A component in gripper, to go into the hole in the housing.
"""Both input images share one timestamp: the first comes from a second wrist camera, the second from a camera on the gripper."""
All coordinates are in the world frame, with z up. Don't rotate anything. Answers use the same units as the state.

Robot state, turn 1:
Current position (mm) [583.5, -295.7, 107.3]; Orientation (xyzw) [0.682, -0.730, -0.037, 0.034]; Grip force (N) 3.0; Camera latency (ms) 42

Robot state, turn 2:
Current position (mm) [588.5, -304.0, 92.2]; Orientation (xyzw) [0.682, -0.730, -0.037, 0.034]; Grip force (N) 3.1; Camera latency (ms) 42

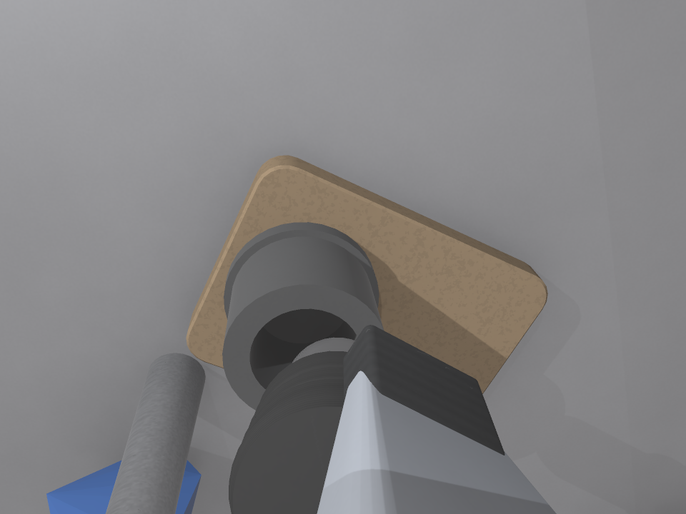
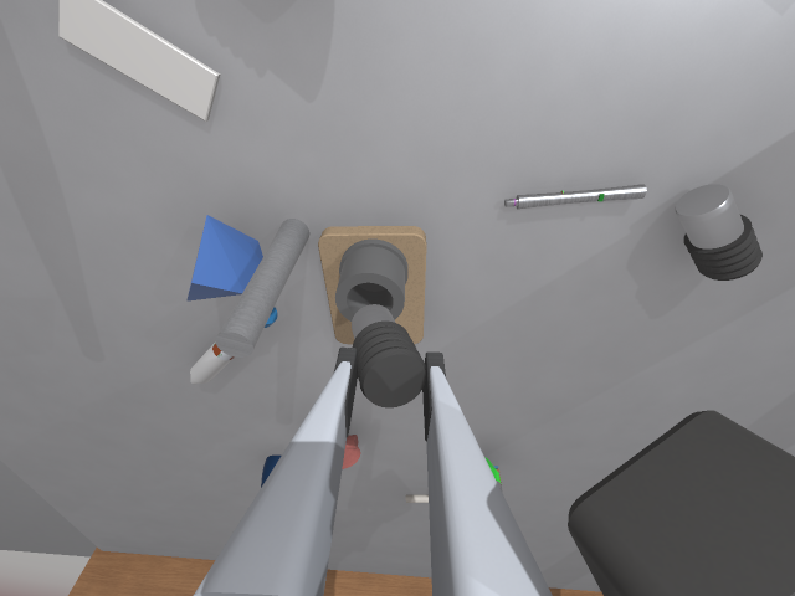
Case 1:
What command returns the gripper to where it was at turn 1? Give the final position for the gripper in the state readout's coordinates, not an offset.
[583.5, -295.7, 107.3]

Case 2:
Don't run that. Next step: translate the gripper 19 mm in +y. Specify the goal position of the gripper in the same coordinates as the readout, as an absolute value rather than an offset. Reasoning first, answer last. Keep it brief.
Now at [588.5, -304.0, 92.2]
Move by [0.0, 19.0, 0.0]
x: 588.5 + 0.0 = 588.5
y: -304.0 + 19.0 = -285.0
z: 92.2 + 0.0 = 92.2
So: [588.5, -285.0, 92.2]

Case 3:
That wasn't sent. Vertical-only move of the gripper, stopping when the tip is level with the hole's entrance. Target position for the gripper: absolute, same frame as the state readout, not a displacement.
[588.5, -304.0, 81.7]
